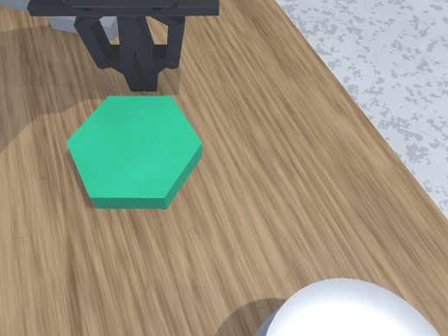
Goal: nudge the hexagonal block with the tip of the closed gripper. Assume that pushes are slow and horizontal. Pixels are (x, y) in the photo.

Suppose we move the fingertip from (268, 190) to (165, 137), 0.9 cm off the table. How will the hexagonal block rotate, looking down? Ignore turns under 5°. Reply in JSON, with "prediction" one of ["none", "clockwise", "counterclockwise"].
{"prediction": "counterclockwise"}
